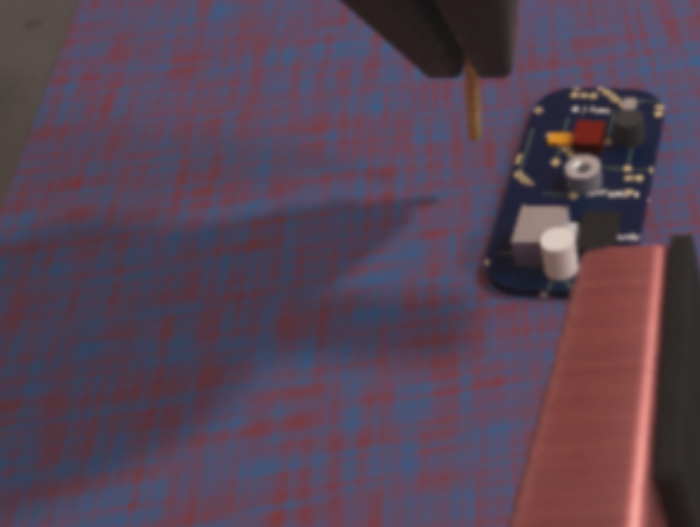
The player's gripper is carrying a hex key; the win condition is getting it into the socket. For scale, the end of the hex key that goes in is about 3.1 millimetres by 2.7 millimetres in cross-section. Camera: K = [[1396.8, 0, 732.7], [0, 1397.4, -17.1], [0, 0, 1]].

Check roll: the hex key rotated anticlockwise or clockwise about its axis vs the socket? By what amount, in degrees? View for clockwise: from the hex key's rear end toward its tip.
Unclear from this view: somewhere between 26° clockwise and 32° anticlockwise. I'd look again from closer, or from another side.
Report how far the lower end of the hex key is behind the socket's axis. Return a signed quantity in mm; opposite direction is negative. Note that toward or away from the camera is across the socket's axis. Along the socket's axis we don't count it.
6.8
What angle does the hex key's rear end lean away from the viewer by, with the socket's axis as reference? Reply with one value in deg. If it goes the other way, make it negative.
7
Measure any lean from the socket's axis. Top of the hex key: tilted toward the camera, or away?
Away
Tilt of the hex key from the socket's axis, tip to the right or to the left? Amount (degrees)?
Left, 6°
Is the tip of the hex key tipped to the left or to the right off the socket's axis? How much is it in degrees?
Left, 6°
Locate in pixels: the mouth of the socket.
[582, 166]
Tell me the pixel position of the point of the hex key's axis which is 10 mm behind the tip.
[472, 97]
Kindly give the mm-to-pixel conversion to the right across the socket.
4.7
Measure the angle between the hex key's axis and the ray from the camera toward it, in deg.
58°
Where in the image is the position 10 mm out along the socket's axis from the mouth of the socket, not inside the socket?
[578, 130]
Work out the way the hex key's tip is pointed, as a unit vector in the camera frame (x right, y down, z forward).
[-0.04, 0.90, 0.43]
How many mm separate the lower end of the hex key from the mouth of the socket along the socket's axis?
7.1 mm
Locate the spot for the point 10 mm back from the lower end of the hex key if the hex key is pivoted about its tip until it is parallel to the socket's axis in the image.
[467, 101]
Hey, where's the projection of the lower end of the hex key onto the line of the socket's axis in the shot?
[579, 141]
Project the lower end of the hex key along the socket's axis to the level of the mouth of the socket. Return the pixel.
[478, 163]
